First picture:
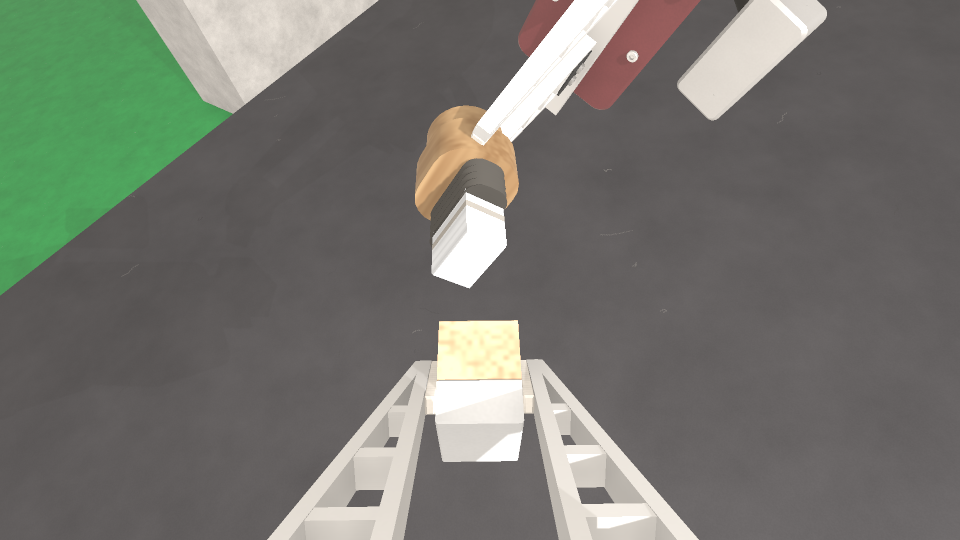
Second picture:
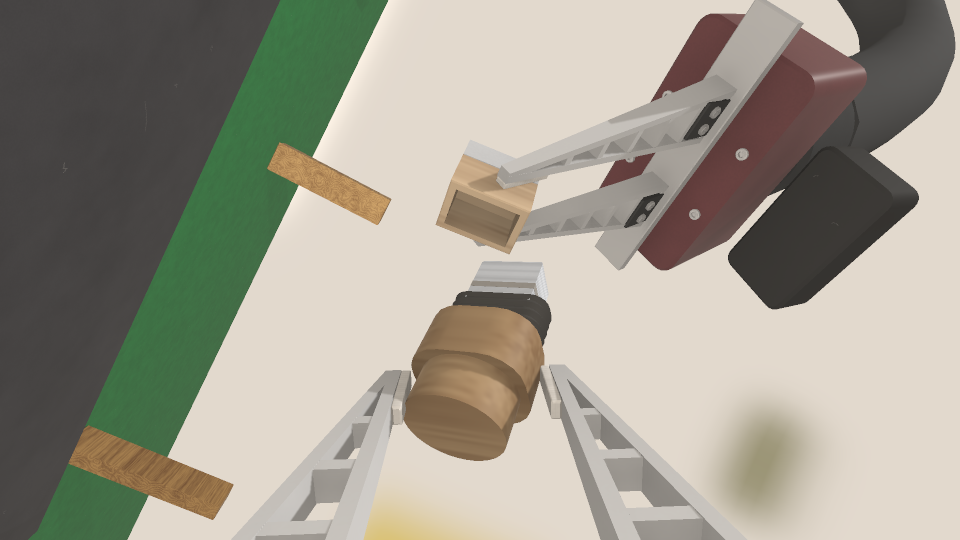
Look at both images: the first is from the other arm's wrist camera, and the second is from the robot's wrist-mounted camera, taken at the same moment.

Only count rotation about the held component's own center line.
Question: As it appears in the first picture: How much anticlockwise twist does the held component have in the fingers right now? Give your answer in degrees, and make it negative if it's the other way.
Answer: -13
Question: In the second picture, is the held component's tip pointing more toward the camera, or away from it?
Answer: away
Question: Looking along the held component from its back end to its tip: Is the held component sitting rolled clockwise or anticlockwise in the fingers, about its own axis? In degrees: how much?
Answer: 13° anticlockwise
